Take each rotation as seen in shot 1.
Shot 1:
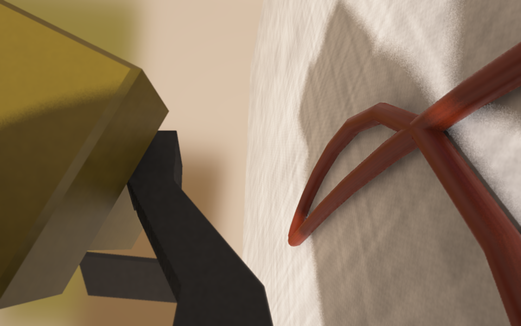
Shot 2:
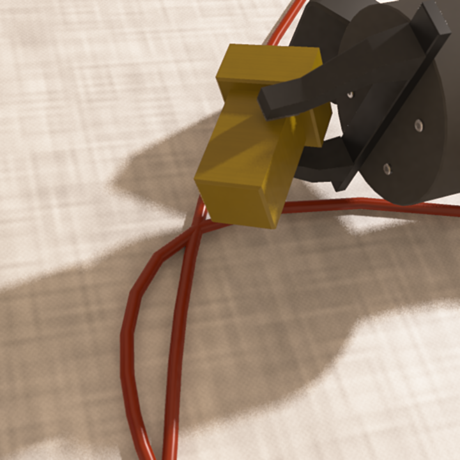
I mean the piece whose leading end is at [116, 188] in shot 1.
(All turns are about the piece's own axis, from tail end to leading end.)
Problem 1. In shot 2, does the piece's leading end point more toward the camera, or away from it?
toward

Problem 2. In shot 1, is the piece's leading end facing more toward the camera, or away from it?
away

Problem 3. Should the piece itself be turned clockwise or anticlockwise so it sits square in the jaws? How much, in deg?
27 degrees anticlockwise
